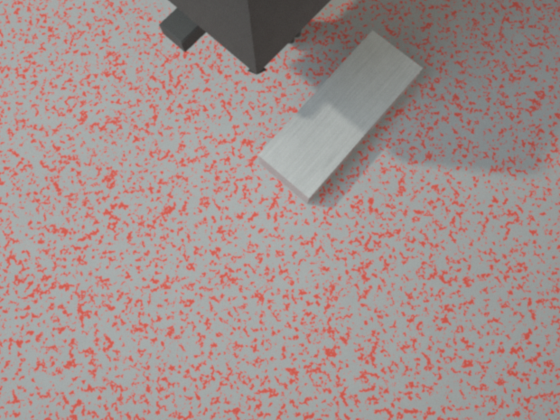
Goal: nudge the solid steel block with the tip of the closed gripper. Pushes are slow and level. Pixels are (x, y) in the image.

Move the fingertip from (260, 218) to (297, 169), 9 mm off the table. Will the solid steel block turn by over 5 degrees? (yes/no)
no
